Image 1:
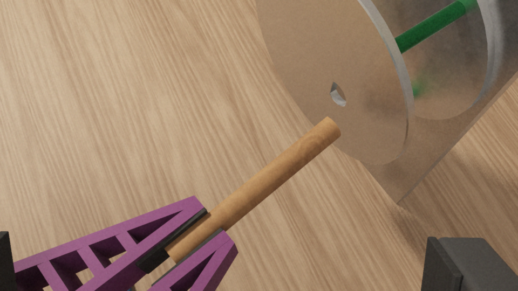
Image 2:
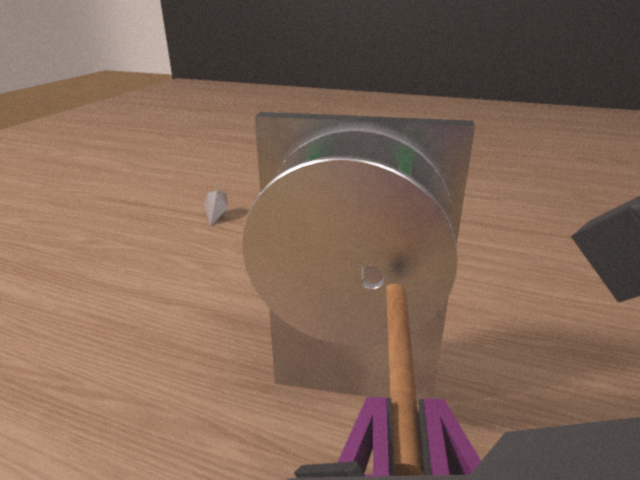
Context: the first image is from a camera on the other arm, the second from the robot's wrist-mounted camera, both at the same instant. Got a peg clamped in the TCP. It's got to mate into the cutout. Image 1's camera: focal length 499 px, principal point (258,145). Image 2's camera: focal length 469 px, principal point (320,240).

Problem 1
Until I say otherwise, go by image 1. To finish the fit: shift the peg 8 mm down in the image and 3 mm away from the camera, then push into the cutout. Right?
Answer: No. That move goes the wrong way. Swing the peg's back end 6° up in the image, pivoting on its leading end. Twist it 4° clockwise, as seen from its back end. Shift the peg 8 mm up in the image and 3 mm away from the camera. Then push it straight in.
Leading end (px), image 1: (331,126)
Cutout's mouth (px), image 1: (336,93)
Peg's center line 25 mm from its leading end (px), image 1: (274,173)
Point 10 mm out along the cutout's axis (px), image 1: (313,108)
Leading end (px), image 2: (393,293)
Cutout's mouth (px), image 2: (370,277)
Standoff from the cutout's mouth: 9 mm
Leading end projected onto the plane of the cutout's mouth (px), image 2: (395,279)
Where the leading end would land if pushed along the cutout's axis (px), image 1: (353,112)
